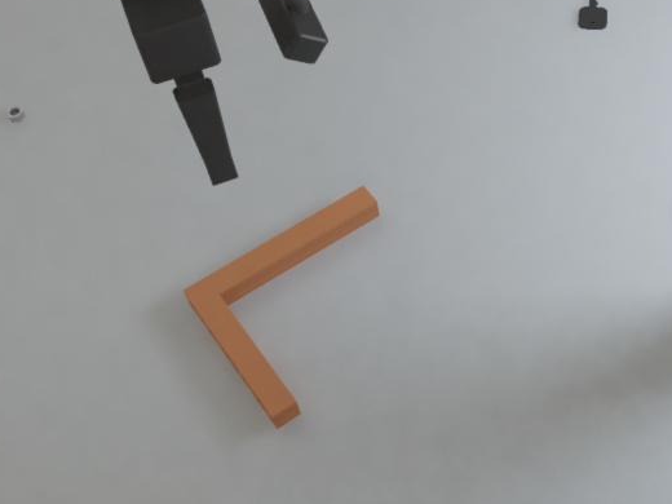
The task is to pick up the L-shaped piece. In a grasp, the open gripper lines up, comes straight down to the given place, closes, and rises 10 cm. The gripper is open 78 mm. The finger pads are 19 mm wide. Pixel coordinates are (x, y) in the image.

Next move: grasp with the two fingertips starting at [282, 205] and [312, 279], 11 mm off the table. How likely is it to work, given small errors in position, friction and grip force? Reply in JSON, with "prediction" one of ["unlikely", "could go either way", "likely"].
{"prediction": "likely"}
